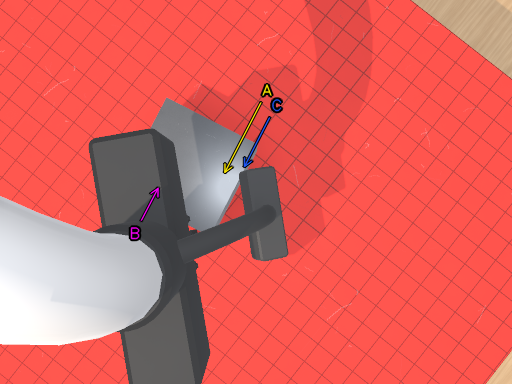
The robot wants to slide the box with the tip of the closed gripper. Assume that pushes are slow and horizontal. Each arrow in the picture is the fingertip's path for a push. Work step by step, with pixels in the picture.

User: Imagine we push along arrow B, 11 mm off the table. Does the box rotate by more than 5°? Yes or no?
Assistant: Center of mass: (192, 168)
Path: (141, 220) to (158, 188)
Looking along the push, its line passes 25 mm left of the center of mass.
Pushing on the left turns it clockwise.
Answer: Yes
